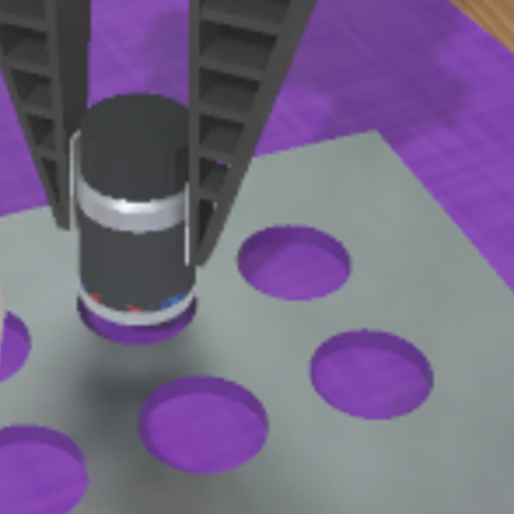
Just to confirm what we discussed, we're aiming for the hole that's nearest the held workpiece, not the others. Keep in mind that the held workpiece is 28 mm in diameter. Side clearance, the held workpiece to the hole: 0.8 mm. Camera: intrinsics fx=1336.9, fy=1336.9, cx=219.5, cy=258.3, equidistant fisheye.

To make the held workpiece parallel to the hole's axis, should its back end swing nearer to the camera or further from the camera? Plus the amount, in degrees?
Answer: Nearer, 2.0°
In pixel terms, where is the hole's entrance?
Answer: (137, 302)
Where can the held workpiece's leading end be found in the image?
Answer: (137, 292)
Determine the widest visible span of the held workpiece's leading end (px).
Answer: 98 px
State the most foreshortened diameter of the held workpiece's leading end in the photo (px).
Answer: 63 px
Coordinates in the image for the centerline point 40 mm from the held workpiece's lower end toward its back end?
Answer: (138, 157)
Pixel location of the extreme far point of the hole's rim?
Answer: (136, 262)
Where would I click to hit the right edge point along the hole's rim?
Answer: (197, 301)
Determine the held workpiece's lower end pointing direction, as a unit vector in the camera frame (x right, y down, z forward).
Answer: [-0.05, 0.78, 0.63]
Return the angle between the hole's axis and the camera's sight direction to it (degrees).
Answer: 47.1°
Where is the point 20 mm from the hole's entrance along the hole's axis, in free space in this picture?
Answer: (136, 240)
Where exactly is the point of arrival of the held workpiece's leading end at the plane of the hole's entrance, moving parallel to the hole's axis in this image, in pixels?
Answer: (137, 302)
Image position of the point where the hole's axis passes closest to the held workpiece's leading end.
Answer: (137, 293)
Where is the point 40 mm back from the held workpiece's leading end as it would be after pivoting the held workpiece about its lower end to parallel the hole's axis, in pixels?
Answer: (135, 161)
